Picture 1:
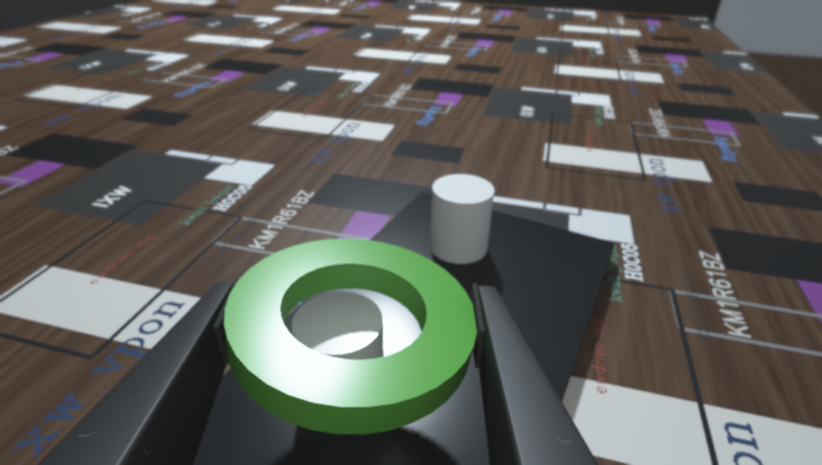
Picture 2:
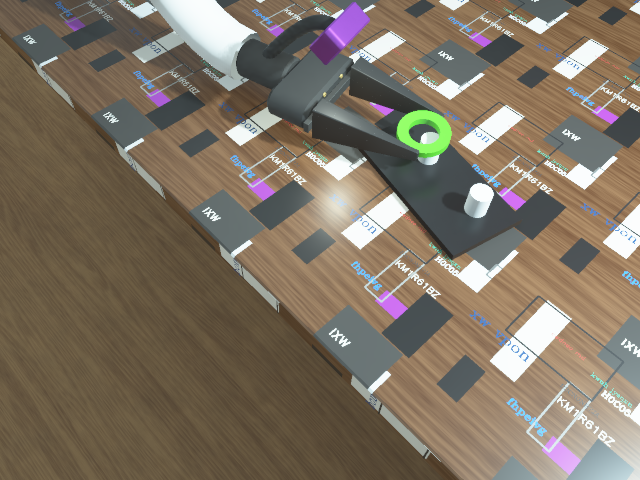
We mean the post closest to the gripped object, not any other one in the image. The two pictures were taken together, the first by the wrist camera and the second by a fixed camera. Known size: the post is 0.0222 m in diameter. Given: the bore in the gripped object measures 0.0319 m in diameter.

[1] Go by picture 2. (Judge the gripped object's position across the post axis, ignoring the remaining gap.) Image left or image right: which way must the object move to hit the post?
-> Image right
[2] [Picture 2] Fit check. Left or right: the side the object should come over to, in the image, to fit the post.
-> Right
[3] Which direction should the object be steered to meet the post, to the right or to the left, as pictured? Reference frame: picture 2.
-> It should be steered to the right.
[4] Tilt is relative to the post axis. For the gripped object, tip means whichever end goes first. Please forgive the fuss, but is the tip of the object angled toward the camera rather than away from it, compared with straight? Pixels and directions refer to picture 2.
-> No
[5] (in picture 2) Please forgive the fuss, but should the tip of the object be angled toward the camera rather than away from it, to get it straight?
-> Yes
